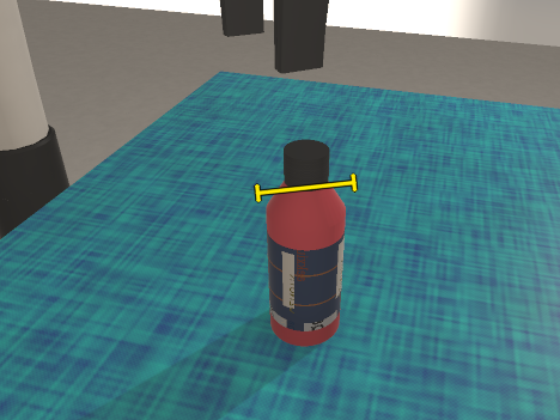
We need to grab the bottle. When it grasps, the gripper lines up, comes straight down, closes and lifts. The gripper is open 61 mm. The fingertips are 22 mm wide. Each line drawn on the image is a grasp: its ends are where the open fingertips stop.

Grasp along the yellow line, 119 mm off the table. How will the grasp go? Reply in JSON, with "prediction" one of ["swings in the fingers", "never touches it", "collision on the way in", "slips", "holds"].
{"prediction": "holds"}
